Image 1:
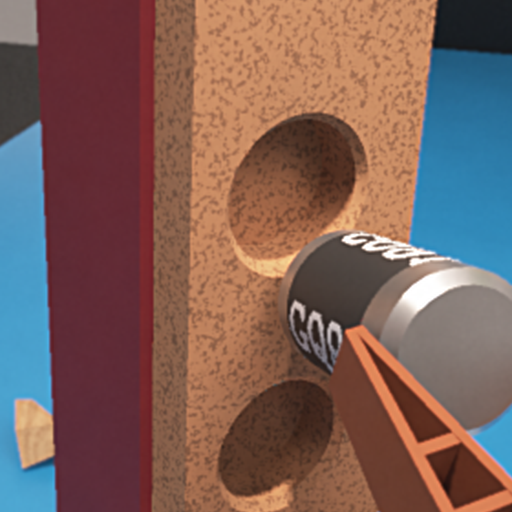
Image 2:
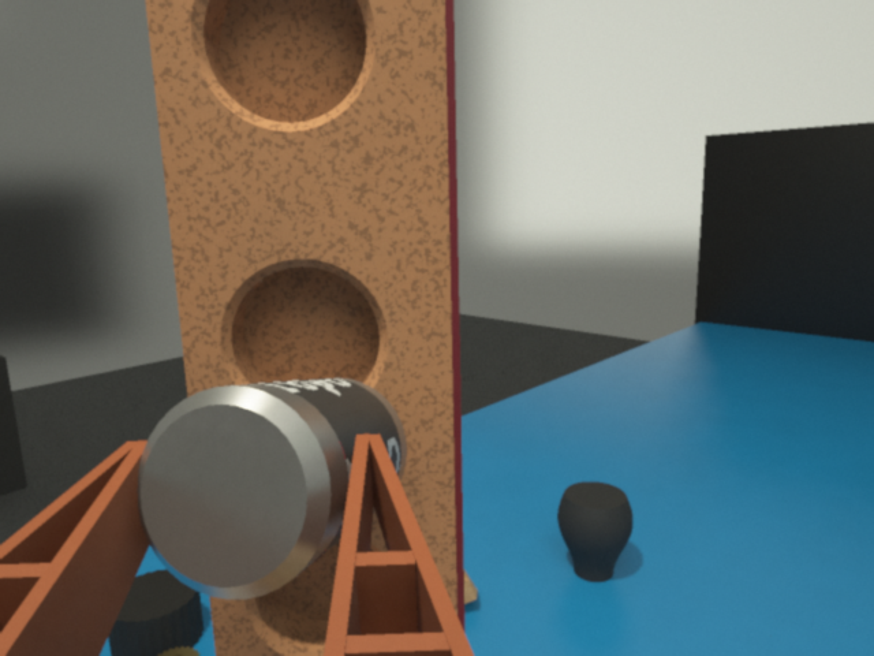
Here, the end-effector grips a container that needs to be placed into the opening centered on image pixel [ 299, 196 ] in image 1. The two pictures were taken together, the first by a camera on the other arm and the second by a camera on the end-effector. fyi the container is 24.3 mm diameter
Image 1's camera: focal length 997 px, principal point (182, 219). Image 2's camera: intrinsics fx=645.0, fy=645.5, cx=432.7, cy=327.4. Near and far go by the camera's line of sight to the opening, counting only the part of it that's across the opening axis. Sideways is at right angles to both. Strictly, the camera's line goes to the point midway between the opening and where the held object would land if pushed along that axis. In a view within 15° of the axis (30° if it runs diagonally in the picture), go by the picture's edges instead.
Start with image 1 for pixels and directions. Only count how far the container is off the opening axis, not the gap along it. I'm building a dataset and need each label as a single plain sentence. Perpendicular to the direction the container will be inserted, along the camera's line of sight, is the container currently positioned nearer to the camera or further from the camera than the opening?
It is positioned further from the camera.

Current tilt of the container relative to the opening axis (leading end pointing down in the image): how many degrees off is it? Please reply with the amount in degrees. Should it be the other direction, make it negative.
4

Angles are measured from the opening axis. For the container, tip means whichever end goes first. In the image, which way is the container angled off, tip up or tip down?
Tip down

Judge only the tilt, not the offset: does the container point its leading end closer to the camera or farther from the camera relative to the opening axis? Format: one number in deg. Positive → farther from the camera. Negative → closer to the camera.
20

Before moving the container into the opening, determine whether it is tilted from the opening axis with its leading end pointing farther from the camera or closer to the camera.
Farther

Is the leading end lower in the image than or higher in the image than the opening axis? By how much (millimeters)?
Lower, 11 mm

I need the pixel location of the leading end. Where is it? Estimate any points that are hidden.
(339, 297)

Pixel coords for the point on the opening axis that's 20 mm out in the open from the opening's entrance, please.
(377, 239)

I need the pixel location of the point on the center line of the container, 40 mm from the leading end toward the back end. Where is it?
(461, 356)

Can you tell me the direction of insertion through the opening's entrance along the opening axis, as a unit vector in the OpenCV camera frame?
[-0.50, -0.34, 0.80]

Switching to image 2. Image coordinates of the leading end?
(341, 447)

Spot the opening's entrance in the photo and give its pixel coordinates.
(304, 342)

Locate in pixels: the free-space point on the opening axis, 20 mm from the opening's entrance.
(285, 372)

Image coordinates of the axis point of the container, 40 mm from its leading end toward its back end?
(225, 493)

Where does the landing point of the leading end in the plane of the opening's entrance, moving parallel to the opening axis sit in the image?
(344, 436)

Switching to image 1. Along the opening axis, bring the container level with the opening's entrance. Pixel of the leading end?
(320, 284)
